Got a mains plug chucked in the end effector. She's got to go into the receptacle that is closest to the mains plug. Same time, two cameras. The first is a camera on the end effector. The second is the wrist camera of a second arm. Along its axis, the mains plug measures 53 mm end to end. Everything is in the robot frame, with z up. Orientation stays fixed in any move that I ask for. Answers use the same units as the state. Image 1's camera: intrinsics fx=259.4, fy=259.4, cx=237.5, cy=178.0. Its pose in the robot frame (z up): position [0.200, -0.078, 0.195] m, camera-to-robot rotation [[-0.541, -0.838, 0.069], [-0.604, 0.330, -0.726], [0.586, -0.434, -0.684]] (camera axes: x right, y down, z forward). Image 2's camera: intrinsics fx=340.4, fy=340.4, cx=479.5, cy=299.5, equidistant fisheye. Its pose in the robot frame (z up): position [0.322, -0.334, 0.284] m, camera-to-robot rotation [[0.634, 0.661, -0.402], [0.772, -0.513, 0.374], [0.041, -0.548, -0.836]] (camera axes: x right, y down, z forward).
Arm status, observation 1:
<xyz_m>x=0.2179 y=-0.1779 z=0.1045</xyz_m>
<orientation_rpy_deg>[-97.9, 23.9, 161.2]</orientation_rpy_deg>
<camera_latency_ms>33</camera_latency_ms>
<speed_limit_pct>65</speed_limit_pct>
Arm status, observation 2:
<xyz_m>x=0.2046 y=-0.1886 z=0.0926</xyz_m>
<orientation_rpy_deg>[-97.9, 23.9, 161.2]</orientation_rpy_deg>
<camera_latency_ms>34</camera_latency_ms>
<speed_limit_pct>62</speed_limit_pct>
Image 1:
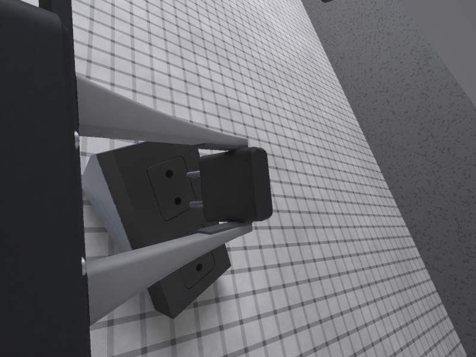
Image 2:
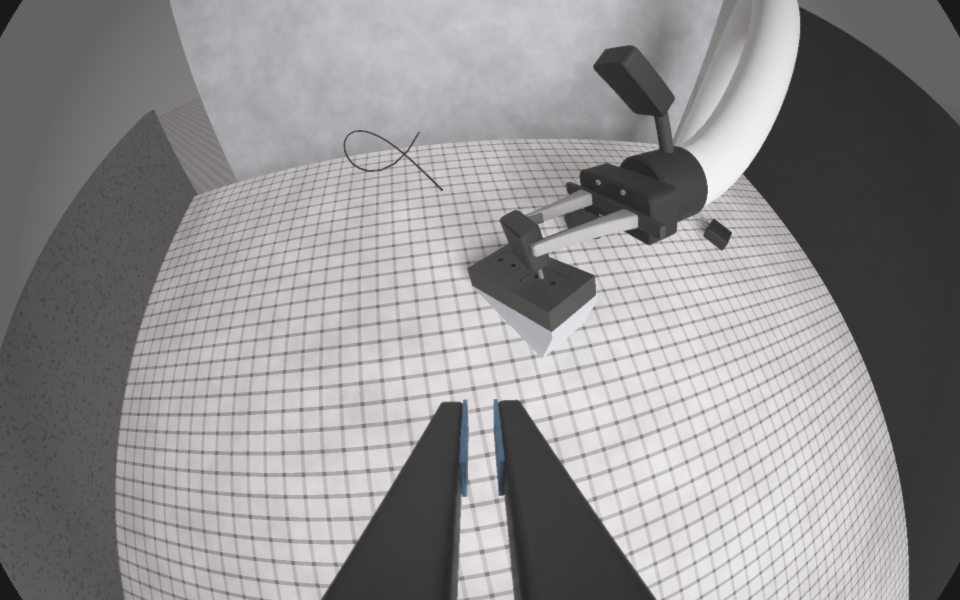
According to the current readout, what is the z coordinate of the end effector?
0.0926 m

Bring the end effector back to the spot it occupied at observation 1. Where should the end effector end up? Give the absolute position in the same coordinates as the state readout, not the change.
x=0.2179 y=-0.1779 z=0.1045

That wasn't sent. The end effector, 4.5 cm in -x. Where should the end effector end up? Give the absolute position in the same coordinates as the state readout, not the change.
x=0.1596 y=-0.1886 z=0.0926
